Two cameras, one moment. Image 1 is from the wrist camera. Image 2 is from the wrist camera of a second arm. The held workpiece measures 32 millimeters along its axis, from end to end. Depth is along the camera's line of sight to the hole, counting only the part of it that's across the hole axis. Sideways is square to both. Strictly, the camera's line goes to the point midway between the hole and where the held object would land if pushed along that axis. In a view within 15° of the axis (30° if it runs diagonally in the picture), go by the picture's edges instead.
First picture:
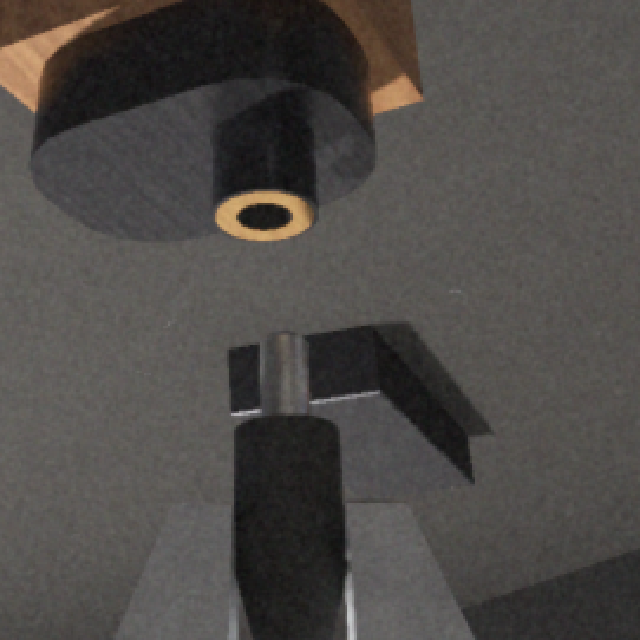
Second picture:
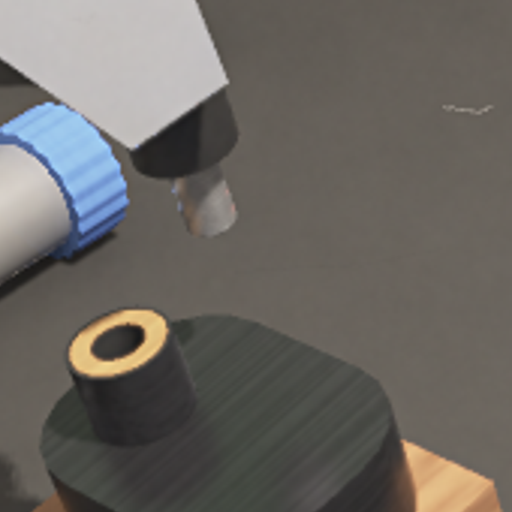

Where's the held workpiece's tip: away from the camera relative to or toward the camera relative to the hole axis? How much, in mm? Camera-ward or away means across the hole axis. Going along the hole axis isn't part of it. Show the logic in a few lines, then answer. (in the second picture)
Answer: The second picture: leading end at x=213, y=226, hole at x=118, y=342
The first picture: leading end at x=283, y=337, hole at x=264, y=216
Let g be the gap along the axis, d the offset away from the second picture's camera, and s the offset to the right in the second picture
s ≈ 13.7 mm
In the second picture it looks 7.8 mm out along the axis: 0.81 g + 0.59 d - 0.02 s = 7.8
In the first picture it looks 1.8 mm across the axis (right is positive): 1.0 d - 0.07 s = 1.8
Solving: g = 8.0 mm, d = 2.8 mm
=> away, 2.8 mm
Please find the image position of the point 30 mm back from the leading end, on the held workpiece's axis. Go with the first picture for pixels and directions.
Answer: x=292, y=622
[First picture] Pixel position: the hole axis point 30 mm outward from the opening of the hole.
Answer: x=271, y=498
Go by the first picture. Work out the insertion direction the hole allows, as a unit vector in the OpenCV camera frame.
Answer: [-0.01, -0.81, 0.59]
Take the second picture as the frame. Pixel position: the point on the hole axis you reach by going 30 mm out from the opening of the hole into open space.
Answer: x=30, y=118
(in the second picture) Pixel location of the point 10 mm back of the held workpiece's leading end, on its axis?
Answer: x=188, y=153
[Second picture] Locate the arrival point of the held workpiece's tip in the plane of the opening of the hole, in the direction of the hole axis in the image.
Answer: x=233, y=283
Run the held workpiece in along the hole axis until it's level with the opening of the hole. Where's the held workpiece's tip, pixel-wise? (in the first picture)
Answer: x=281, y=274
